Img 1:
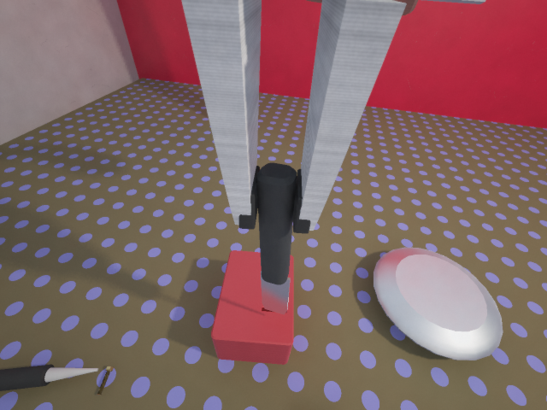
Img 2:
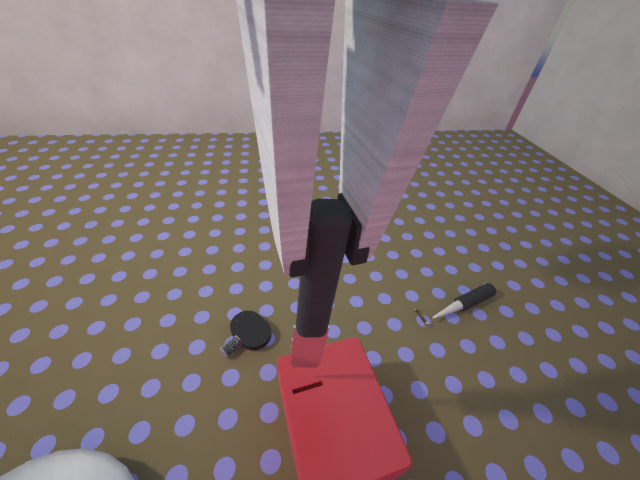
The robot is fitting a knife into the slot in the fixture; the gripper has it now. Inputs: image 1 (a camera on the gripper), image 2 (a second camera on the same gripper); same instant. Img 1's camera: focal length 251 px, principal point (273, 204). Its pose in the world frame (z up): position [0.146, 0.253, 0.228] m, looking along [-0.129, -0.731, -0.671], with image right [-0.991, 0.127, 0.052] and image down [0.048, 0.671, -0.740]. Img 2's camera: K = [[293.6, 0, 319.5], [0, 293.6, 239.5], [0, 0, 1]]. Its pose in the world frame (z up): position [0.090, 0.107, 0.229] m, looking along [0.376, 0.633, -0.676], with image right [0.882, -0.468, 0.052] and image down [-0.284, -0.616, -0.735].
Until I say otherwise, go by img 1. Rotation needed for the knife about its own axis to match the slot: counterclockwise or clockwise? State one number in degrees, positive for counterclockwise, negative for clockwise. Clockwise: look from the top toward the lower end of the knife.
+14
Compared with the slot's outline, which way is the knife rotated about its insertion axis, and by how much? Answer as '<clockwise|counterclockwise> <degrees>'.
clockwise 14
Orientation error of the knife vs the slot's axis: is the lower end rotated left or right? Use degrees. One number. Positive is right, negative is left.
+3
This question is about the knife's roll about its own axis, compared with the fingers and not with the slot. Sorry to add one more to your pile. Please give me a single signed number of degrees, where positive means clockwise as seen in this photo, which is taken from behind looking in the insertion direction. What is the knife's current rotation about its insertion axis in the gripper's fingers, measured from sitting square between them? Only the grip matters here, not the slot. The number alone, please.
14
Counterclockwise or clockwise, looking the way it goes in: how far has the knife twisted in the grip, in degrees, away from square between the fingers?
clockwise, 14 degrees
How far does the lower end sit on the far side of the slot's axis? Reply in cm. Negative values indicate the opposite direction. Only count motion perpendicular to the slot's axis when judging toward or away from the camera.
-0.7
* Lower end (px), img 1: (274, 311)
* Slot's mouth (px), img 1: (274, 309)
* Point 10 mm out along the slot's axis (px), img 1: (274, 303)
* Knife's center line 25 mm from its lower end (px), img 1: (275, 292)
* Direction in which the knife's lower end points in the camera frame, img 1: [0.00, 0.75, 0.66]
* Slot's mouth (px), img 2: (308, 387)
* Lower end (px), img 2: (305, 366)
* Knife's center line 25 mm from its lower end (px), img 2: (308, 346)
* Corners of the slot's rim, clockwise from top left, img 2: (292, 389), (322, 380), (323, 384), (293, 393)
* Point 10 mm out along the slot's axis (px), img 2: (308, 380)
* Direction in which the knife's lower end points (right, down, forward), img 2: [-0.10, 0.73, 0.67]
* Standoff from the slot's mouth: 1.3 cm
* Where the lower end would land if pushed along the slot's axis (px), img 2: (304, 375)
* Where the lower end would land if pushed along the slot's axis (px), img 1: (273, 319)
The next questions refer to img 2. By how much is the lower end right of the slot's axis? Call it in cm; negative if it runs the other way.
-0.2
